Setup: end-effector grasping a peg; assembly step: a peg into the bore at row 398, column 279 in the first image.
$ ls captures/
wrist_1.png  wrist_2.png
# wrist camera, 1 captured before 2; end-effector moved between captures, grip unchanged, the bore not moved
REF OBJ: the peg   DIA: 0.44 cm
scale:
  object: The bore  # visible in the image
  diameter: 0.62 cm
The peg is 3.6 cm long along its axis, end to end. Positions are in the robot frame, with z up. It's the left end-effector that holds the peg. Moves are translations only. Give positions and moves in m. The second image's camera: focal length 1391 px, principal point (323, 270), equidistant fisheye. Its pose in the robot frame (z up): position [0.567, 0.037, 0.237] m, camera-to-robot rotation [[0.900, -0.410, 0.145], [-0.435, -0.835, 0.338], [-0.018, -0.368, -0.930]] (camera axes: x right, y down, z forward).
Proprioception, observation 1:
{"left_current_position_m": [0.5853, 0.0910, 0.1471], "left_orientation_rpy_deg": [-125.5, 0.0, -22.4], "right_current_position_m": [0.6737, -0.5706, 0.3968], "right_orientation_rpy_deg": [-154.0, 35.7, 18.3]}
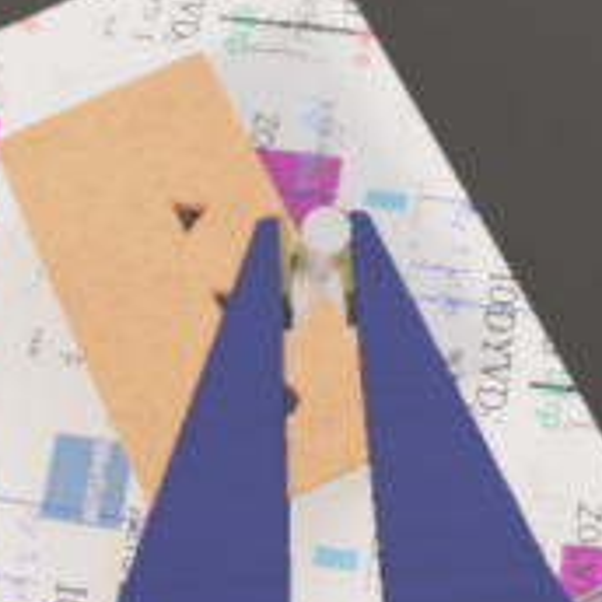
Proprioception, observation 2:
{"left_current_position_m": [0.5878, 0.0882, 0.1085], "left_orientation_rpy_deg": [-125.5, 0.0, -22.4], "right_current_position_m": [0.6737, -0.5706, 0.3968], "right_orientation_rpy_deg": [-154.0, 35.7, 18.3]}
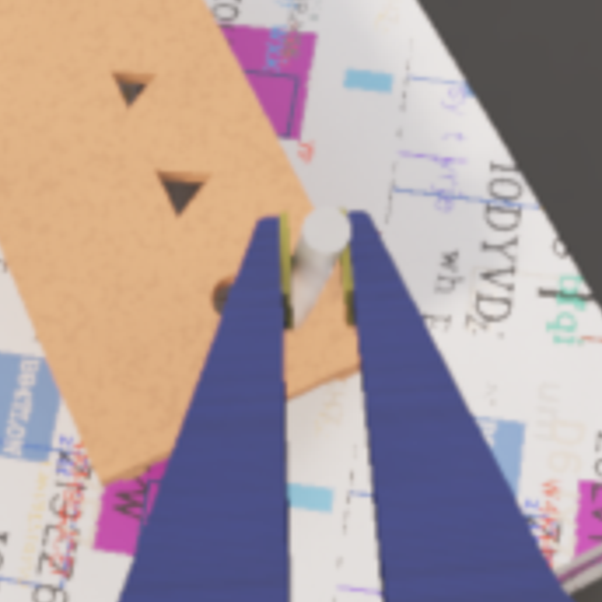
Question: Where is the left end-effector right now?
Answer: [0.5878, 0.0882, 0.1085]
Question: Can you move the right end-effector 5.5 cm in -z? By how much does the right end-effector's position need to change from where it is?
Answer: [0.0000, 0.0000, -0.0550]
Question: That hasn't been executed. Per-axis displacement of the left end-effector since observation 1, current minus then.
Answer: [0.0025, -0.0028, -0.0386]
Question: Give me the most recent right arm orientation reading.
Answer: [-154.0, 35.7, 18.3]
